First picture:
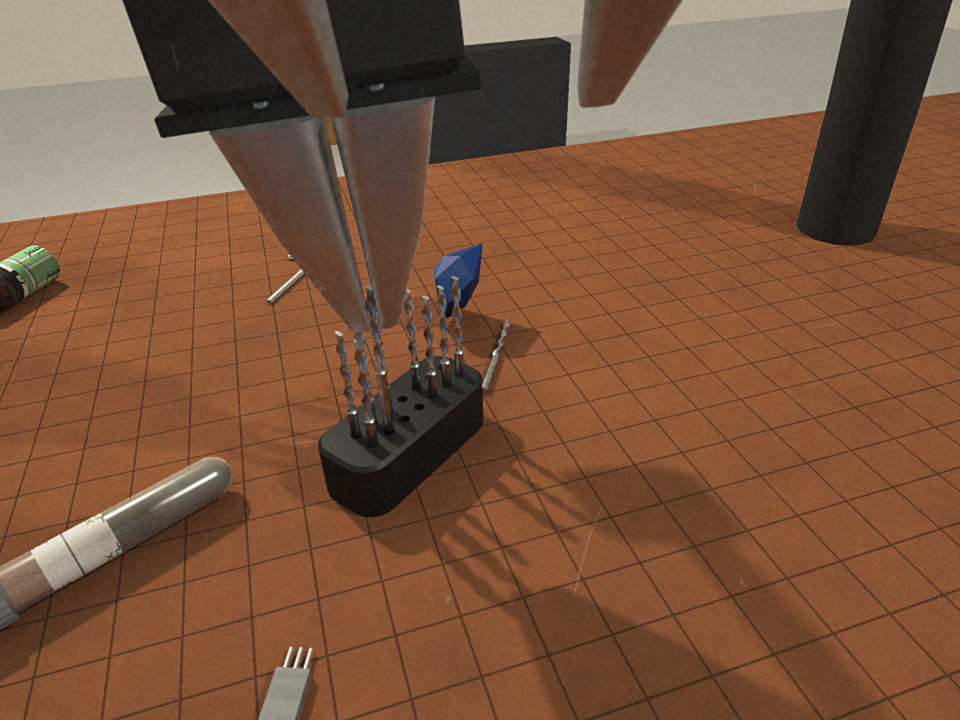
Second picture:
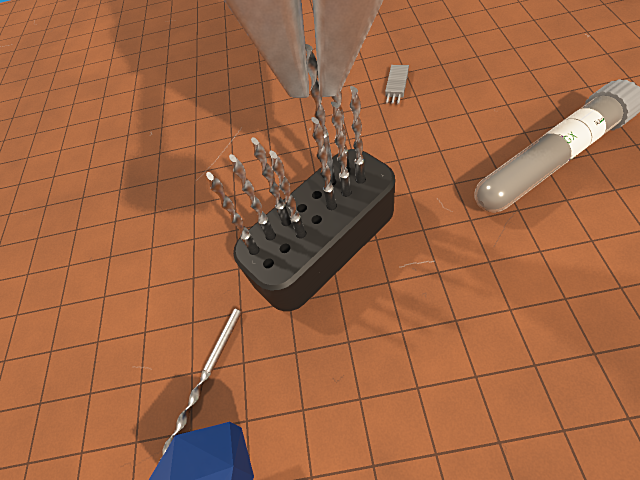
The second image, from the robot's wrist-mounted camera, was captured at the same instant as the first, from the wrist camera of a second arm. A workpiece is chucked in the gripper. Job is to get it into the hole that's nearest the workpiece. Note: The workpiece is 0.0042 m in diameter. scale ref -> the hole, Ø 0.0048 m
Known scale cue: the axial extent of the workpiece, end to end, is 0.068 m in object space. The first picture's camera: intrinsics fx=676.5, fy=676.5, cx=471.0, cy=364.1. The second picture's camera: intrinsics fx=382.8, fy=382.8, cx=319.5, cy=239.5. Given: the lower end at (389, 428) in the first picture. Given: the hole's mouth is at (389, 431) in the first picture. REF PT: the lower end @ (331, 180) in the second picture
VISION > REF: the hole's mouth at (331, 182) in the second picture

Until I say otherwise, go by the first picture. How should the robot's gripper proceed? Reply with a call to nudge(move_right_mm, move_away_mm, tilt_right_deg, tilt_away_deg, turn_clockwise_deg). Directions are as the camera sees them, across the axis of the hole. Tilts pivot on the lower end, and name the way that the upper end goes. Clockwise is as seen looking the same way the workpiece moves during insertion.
nudge(-0.1, -0.2, 0, 0, 0)
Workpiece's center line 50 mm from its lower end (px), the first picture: (374, 329)
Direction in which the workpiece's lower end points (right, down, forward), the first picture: [0.04, 0.81, 0.58]
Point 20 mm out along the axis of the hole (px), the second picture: (326, 153)
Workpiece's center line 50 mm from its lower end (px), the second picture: (316, 93)
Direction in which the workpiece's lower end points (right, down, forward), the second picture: [0.13, 0.50, 0.86]
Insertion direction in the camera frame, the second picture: [0.14, 0.50, 0.86]
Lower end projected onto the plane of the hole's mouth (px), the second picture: (331, 182)
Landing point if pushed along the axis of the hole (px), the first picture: (389, 430)
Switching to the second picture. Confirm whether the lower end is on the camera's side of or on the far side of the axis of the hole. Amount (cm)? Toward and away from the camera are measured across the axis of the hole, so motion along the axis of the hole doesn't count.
0.0 cm
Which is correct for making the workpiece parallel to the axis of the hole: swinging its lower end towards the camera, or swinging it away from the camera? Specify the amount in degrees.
0°
